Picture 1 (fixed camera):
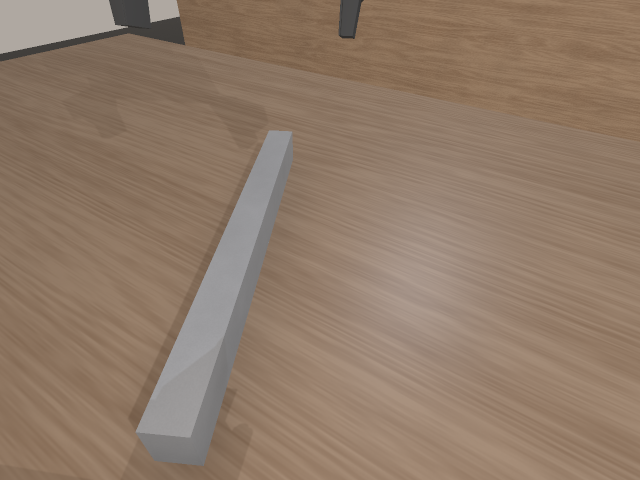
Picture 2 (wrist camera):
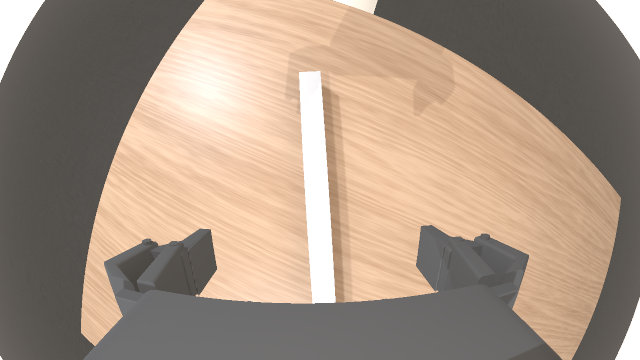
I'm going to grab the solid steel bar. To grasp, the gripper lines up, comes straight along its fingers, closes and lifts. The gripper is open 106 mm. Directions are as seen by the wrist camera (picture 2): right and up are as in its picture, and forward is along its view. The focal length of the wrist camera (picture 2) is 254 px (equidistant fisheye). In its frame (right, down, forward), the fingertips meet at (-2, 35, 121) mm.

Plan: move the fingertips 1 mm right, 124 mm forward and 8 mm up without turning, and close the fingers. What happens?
It's held firmly, and lifts cleanly.

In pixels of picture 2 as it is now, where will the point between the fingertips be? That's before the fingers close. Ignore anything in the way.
(318, 208)

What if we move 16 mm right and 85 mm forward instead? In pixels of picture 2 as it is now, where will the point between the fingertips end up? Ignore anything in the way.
(336, 223)

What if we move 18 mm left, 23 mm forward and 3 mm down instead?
(286, 245)
